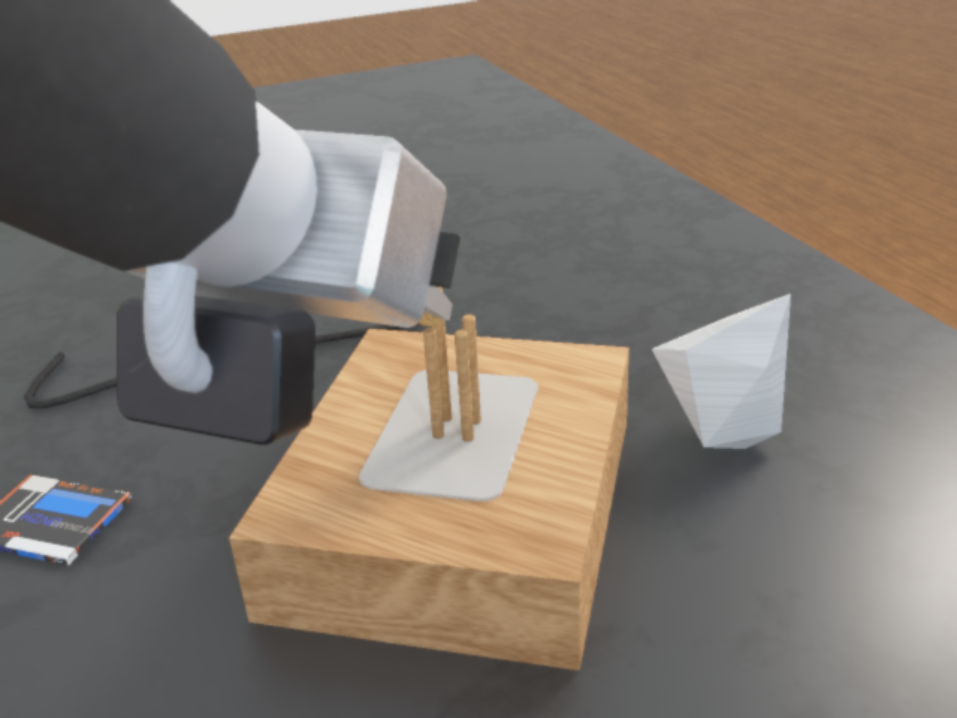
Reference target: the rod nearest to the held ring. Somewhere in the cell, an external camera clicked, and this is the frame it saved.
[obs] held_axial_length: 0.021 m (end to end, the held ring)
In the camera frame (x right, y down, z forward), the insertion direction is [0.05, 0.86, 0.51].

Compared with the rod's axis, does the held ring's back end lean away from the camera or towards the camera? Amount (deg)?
Towards, 1°
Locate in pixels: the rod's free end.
(429, 330)
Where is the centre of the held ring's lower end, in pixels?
(431, 319)
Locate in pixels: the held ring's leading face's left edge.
(417, 320)
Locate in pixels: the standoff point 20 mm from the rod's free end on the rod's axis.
(425, 292)
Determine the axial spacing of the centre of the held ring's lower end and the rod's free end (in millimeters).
4.1 mm
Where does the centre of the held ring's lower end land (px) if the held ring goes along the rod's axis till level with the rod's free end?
(431, 327)
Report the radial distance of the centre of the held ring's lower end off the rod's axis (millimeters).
3.1 mm
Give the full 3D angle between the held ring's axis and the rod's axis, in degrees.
1°
